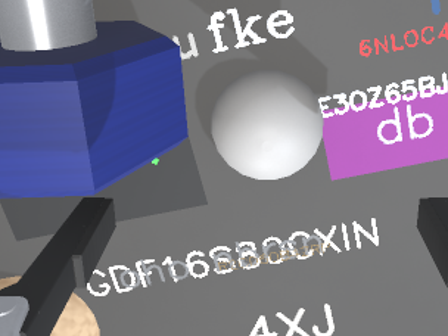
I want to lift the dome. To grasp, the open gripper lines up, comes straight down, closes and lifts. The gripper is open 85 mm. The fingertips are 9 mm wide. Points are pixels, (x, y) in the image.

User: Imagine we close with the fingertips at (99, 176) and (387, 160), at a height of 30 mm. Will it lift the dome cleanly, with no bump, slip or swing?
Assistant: No.
